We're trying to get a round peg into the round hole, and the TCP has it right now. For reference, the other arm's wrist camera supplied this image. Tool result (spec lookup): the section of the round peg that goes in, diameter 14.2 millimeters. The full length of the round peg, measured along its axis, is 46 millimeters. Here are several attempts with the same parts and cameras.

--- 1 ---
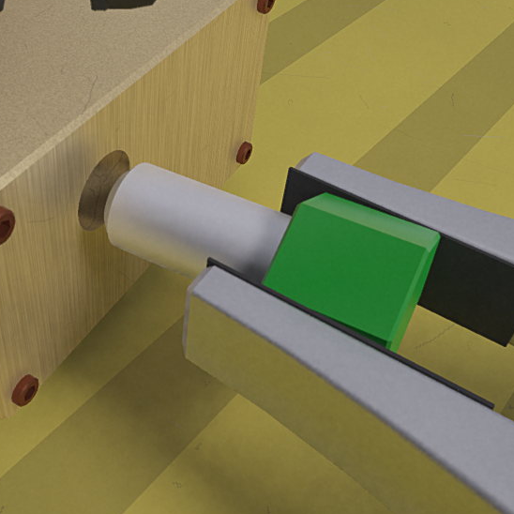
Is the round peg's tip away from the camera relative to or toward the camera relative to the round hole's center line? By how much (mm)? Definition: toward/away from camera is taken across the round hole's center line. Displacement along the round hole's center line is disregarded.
Toward, 1.9 mm

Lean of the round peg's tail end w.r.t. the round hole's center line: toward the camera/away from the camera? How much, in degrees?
Toward, 1 deg
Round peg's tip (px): (122, 200)

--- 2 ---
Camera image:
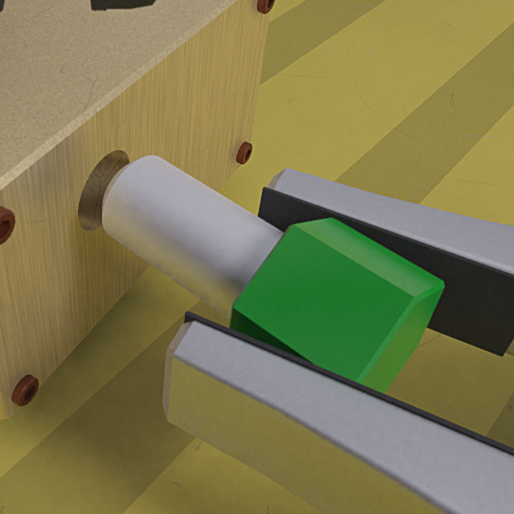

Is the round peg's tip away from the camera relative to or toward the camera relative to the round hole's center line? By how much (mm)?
Toward, 5.4 mm

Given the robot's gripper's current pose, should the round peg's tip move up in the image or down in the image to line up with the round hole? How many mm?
Down, 1.5 mm

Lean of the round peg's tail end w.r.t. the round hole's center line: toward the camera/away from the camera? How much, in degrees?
Toward, 7 deg
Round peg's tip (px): (126, 190)

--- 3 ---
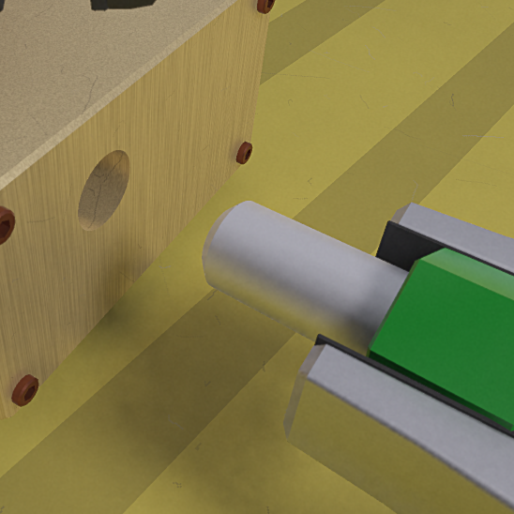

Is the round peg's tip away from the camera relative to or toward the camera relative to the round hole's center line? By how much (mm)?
Toward, 1.1 mm

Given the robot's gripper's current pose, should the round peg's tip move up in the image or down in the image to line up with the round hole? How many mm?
Down, 1.1 mm

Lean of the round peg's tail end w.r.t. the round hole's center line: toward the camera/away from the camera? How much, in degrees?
Toward, 8 deg
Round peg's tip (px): (221, 238)
